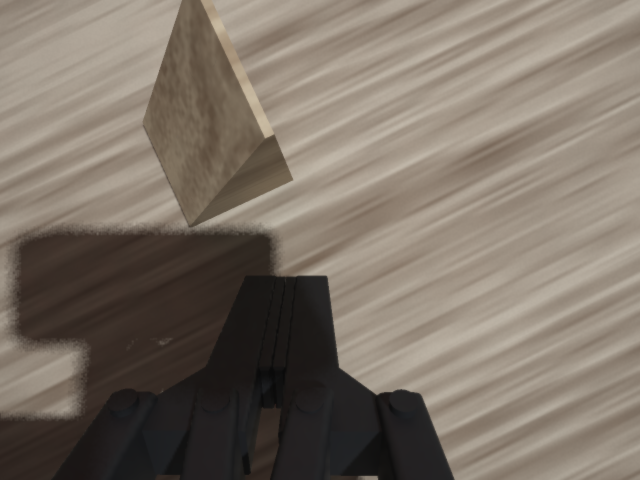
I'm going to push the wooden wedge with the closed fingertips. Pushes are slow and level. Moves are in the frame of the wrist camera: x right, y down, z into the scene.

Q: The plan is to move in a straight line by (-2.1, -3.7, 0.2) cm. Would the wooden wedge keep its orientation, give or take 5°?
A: No
